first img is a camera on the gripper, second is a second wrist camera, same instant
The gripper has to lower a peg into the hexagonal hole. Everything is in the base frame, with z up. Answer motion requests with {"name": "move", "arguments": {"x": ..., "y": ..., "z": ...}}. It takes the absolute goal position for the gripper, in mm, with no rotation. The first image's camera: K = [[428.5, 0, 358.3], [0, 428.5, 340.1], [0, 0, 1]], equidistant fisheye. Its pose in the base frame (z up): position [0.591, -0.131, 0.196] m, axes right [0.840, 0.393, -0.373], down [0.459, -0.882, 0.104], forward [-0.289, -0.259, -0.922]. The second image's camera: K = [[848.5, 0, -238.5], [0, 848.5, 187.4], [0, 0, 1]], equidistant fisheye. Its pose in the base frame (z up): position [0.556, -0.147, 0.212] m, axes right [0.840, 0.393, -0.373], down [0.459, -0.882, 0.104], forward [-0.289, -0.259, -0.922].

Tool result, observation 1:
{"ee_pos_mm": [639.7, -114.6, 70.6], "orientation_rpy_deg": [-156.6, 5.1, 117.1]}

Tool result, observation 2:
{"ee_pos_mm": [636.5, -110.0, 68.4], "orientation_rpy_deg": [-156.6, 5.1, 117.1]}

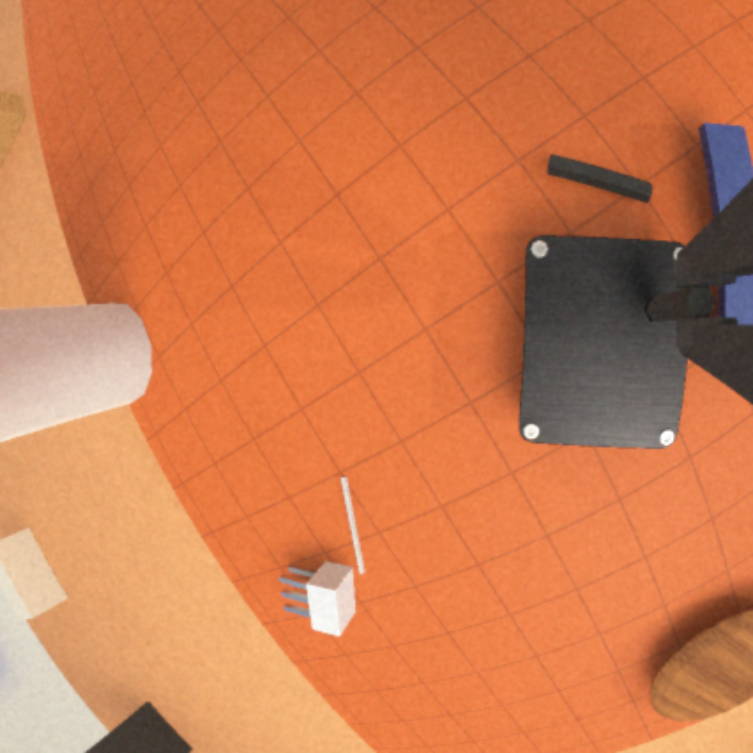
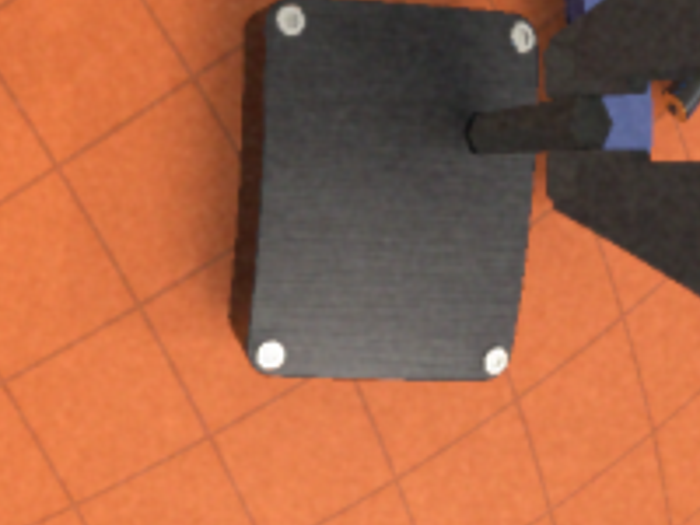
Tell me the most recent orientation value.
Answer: [-156.6, 5.1, 117.1]
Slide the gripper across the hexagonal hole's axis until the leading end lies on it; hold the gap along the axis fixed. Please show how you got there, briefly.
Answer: Now at [636.5, -110.0, 68.4]
Move by [0.0, 0.1, 0.0]
x: 636.5 + 0.0 = 636.5
y: -110.0 + 0.1 = -109.9
z: 68.4 + 0.0 = 68.4
Answer: {"name": "move", "arguments": {"x": 636.5, "y": -109.9, "z": 68.4}}
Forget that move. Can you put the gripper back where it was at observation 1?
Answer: {"name": "move", "arguments": {"x": 639.7, "y": -114.6, "z": 70.6}}
